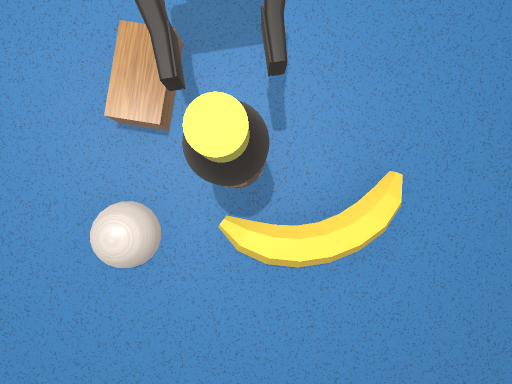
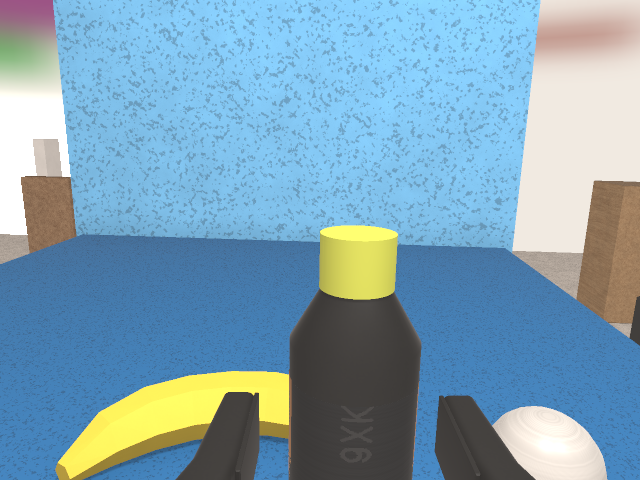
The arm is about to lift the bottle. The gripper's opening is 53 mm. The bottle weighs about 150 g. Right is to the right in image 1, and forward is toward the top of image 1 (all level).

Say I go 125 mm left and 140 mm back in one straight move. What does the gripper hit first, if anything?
The bottle
